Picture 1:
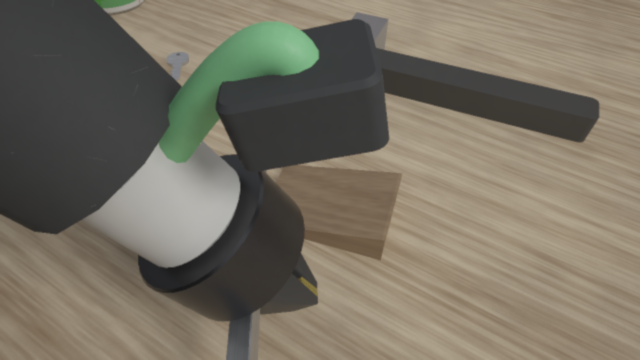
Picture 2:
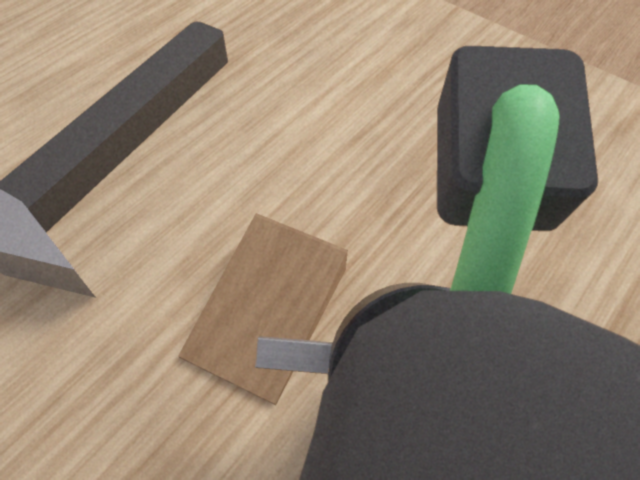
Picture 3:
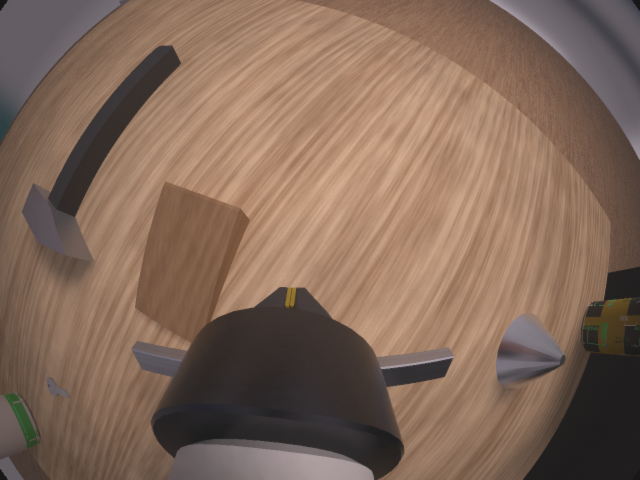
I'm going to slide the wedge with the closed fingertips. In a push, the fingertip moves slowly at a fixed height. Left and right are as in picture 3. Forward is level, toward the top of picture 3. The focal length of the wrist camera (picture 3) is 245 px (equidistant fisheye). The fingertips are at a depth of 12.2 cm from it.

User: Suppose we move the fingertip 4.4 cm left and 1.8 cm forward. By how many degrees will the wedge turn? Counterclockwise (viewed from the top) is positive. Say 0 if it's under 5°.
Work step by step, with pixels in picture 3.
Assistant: The push goes from (292, 300) to (213, 263).
In picture 3, it goes mostly left.
The center of mass is at (187, 249).
The push's line passes through the center of mass.
Pushing left, through the center of mass, slides it with almost no turn.
Answer: 0
